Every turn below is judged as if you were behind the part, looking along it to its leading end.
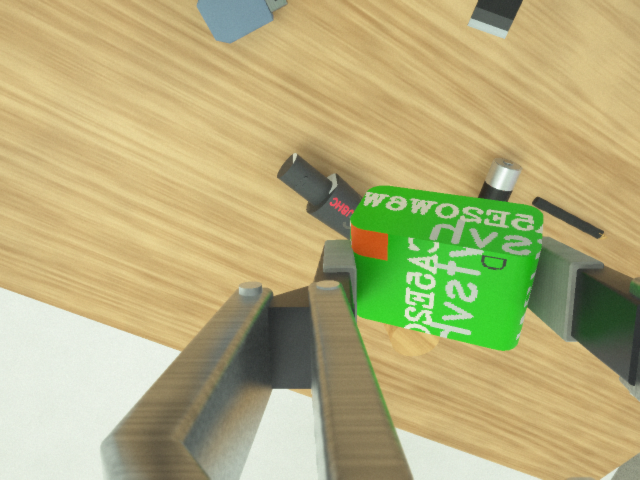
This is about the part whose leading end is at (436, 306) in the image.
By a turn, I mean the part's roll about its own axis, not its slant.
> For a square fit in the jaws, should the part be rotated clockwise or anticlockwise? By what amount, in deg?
anticlockwise, 22°
